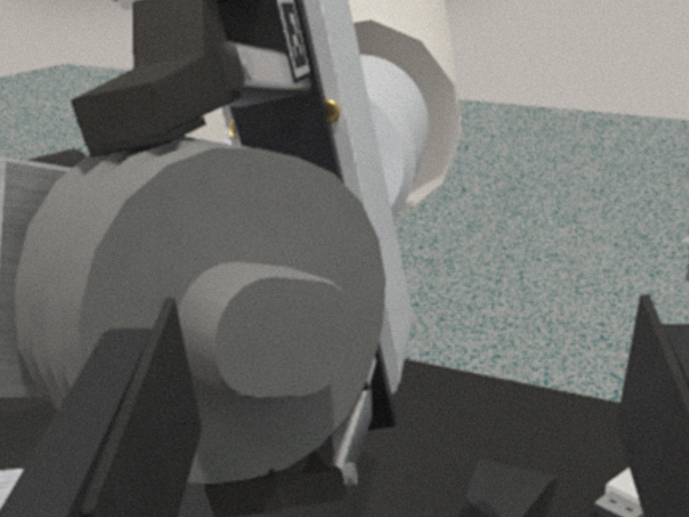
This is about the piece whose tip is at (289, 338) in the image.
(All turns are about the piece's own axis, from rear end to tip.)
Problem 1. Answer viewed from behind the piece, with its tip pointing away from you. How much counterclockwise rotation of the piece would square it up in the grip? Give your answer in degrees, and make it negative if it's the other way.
-23
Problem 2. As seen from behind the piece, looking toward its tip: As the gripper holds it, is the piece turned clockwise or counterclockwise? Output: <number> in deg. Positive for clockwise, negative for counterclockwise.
-23
